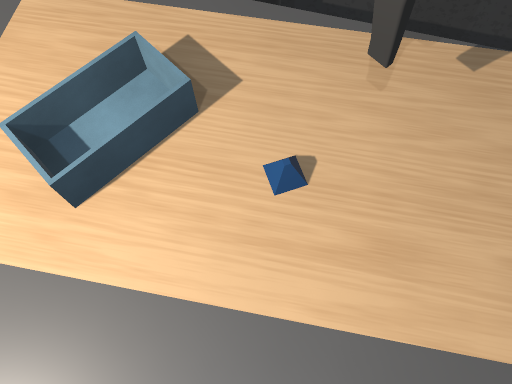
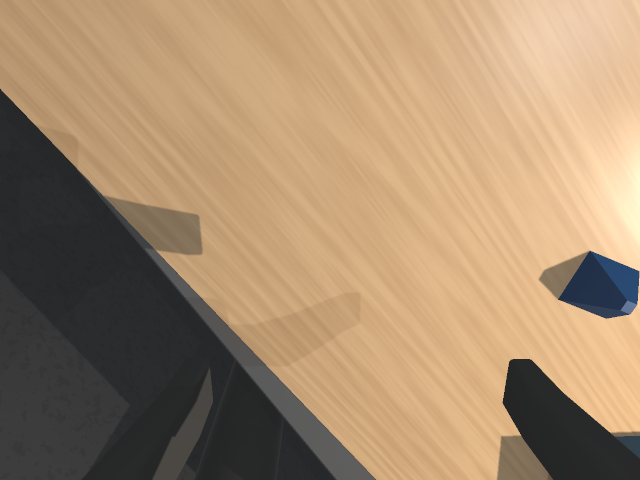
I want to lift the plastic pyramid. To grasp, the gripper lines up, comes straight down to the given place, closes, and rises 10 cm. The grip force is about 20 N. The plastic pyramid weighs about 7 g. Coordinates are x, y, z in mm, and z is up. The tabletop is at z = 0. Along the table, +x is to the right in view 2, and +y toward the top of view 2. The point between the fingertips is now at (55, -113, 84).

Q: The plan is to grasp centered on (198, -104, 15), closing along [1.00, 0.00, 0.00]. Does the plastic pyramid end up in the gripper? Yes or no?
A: No
